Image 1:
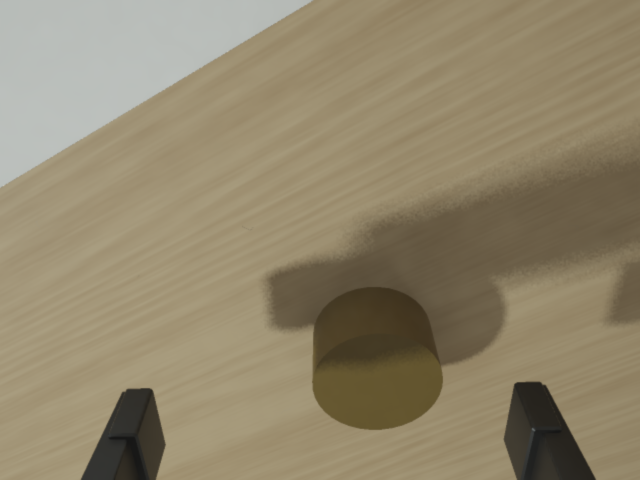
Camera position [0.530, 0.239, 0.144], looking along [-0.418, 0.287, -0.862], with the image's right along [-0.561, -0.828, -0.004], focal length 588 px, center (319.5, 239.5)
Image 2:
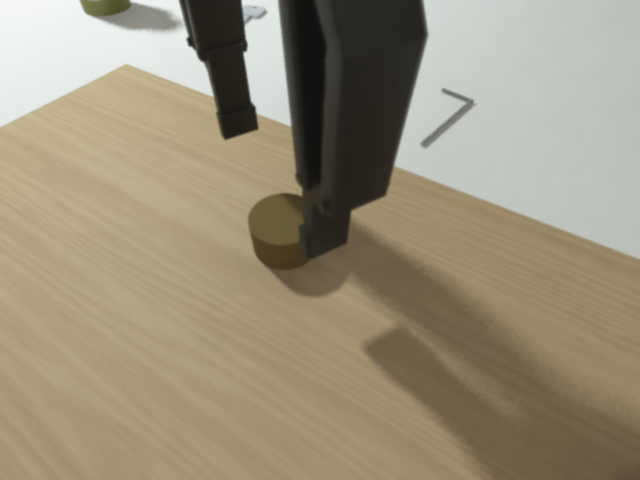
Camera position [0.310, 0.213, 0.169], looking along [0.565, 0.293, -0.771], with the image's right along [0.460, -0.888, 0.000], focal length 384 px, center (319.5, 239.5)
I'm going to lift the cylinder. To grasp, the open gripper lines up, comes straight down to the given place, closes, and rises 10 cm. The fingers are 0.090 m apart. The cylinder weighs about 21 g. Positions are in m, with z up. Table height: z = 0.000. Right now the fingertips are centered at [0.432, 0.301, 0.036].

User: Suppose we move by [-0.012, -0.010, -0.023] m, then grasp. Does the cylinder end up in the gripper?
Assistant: Yes.

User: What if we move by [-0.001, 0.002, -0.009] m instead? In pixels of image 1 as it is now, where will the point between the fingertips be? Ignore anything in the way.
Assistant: [328, 394]

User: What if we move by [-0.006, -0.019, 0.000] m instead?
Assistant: [409, 398]

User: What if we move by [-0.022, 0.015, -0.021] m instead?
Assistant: [330, 423]
